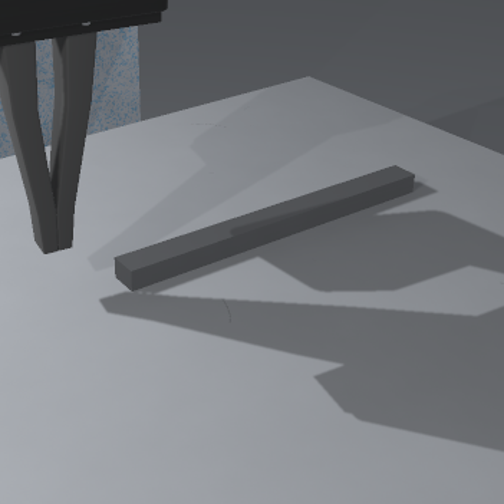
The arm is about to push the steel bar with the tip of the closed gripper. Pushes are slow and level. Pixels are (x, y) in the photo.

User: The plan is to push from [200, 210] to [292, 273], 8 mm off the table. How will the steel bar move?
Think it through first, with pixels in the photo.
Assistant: In the photo, it goes mostly right.
The center of mass is at [277, 221].
The push's line passes below the center of mass.
Pushing right, below the center of mass, turns it counterclockwise.
Answer: It slides, and turns counterclockwise by about 35° (seen from above).
